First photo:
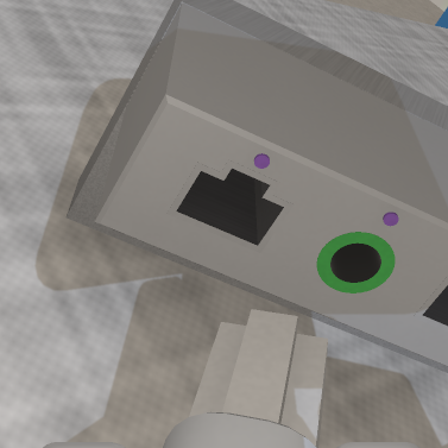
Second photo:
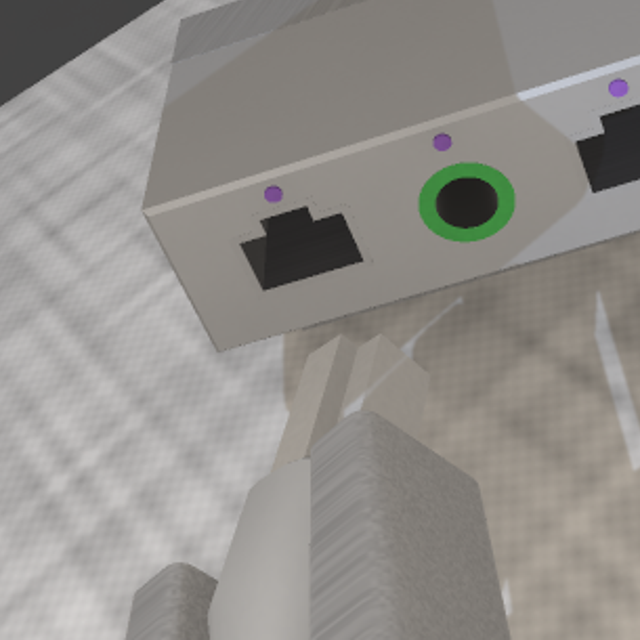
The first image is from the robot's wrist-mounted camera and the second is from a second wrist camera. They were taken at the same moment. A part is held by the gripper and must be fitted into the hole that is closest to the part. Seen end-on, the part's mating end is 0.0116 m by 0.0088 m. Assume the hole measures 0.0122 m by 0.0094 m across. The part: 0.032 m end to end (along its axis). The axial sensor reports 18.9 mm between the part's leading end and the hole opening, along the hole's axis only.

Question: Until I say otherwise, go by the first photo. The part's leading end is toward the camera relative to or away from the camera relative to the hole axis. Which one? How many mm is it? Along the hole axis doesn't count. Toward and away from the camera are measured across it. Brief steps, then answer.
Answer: The first photo: tip at (273, 354), hole at (230, 209)
The second photo: tip at (366, 377), hole at (301, 252)
Let g be the gap along the axis, d the offset away from the first photo's camera, and s the offset to the right in the first photo
s ≈ 4.6 mm
In the first photo it looks 15.3 mm out along the axis: 0.62 g + 0.79 d - 0.03 s = 15.3
In the second photo it looks 6.6 mm across the axis (right is positive): 0.79 d + 0.62 s = 6.6
Solving: g = 18.9 mm, d = 4.7 mm
=> Away, 4.7 mm
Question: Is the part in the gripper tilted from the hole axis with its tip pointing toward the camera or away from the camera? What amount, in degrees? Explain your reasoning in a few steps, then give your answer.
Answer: If it were straight, the part would be seen about 49° from end-on
It's seen about 41° from end-on
Its rear end leans 49 - 41 = 8° toward the camera, so its tip points away from the camera
=> Away, 8°
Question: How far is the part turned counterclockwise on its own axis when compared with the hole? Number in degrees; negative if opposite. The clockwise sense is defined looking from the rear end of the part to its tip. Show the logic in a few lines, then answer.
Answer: Across its tip, its midline runs from (221, 345) to (326, 362)
Matched to the hole, that would run from (227, 325) to (319, 382)
So it's rolled about 28° counterclockwise
=> +28
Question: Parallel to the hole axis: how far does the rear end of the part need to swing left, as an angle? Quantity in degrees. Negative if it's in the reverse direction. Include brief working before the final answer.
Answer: Tip at (273, 354)
10 mm back along its center line: (257, 427)
If it were straight, that would be at (278, 440)
The difference has a component of 21.3 px left
At about 10.47 px/mm, that's 21.3 / 10.47 = 2.0 mm
Its rear end leans asin(2.0 / 10) = 12° that way, so its tip points right
=> -12
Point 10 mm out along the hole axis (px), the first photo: (229, 263)
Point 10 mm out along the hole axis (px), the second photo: (300, 315)
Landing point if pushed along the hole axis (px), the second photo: (361, 249)
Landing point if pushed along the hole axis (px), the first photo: (265, 237)
